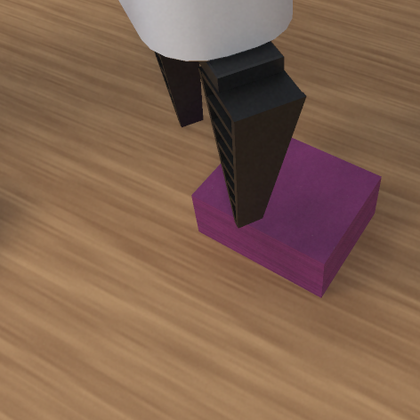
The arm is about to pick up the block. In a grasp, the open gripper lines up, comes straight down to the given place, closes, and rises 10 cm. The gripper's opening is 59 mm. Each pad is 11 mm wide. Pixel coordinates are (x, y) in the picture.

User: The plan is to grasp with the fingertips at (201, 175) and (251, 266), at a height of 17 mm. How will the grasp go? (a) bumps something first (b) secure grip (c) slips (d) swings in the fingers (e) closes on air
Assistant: c
